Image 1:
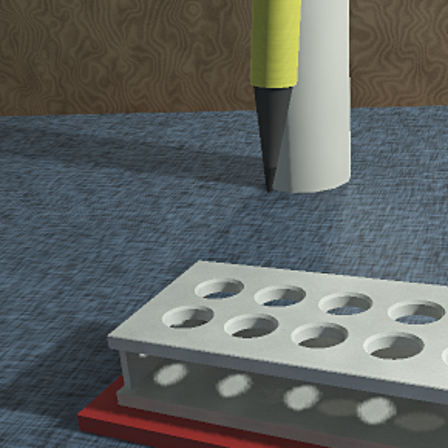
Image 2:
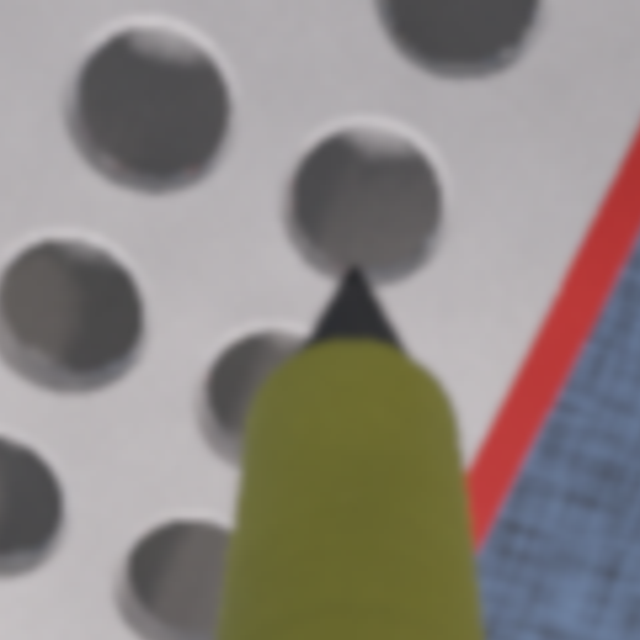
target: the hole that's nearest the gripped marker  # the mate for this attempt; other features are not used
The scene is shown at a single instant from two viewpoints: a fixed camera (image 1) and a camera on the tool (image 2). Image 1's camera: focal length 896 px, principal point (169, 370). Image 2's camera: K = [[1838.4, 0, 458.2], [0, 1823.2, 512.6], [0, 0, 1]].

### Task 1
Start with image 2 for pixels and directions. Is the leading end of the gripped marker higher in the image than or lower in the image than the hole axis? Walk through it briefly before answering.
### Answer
Leading end at (354, 273), hole at (366, 203)
Gap along the axis ≈ 43.1 mm
Pushed straight in, it lands at (365, 190)
Its miss has a component of 13.9 px up in the image
Scale that way ≈ 8.36 px/mm
Offset = 13.9 / 8.36 = 1.7 mm
So: higher
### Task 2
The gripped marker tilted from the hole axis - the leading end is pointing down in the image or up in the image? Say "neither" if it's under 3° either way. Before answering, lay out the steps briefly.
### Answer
Leading end at (354, 273)
50 mm back along its center line: (352, 499)
If it were straight, that would be at (332, 434)
The difference has a component of 65.9 px down in the image
At about 13.14 px/mm, that's 65.9 / 13.14 = 5.0 mm
Its back end leans asin(5.0 / 50) = 6° that way, so its leading end points up in the image
So: up
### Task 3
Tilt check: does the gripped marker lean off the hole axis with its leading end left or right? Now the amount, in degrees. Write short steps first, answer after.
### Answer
Leading end at (354, 273)
50 mm back along its center line: (352, 499)
If it were straight, that would be at (332, 434)
The difference has a component of 17.9 px right
At about 14.04 px/mm, that's 17.9 / 14.04 = 1.3 mm
Its back end leans asin(1.3 / 50) = 1° that way, so its leading end points left
So: left, 1°
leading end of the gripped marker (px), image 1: (269, 191)
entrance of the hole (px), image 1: (280, 295)
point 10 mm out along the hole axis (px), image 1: (278, 272)
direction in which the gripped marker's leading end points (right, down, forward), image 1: [0.01, 0.88, 0.47]
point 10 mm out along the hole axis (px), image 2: (364, 220)
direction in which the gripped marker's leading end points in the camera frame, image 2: [-0.05, -0.45, 0.89]
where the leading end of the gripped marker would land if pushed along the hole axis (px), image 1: (275, 296)
